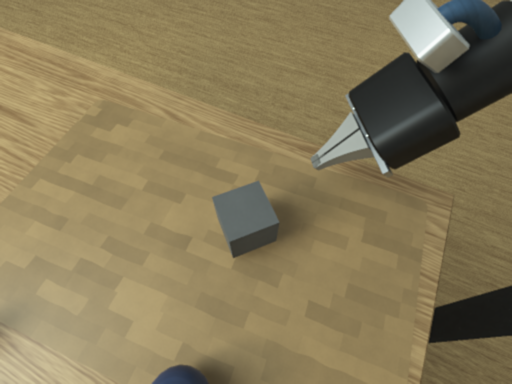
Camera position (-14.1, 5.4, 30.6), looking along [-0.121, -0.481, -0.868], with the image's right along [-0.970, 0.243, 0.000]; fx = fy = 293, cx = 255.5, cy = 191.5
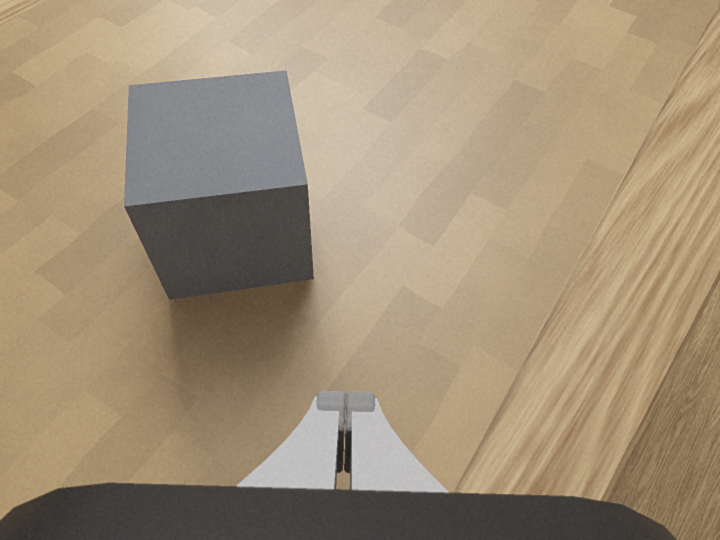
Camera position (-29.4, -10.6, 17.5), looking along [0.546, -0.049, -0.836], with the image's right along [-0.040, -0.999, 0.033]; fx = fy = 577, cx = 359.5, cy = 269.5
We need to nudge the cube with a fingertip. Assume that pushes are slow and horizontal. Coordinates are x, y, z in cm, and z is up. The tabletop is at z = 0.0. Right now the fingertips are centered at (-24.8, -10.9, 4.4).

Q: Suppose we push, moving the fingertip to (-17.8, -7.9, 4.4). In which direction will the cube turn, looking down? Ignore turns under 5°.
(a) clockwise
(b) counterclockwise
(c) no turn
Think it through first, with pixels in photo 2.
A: The push goes from (345, 411) to (237, 186).
In photo 2, it goes mostly up.
The center of mass is at (226, 187). Projected to the push's height, it's at (216, 147).
The push's line passes through the center of mass.
Pushing up, through the center of mass, slides it with almost no turn.
Answer: c
